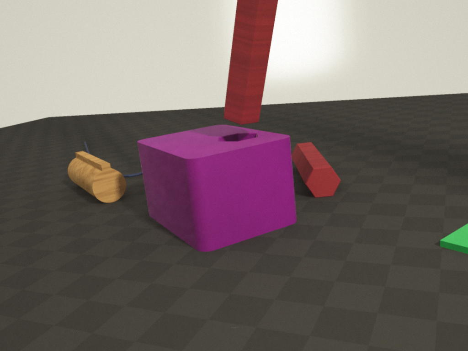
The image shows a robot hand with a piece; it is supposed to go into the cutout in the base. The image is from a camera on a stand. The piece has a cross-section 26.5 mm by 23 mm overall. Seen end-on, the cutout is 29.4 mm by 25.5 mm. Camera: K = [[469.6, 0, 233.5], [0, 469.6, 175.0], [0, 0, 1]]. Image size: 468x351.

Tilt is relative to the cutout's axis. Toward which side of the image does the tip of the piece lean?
Left
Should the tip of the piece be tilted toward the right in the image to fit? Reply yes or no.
yes
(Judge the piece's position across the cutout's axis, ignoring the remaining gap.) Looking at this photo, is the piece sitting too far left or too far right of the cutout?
It's sitting too far right.
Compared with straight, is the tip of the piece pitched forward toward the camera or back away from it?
The tip is pitched back away from the camera.
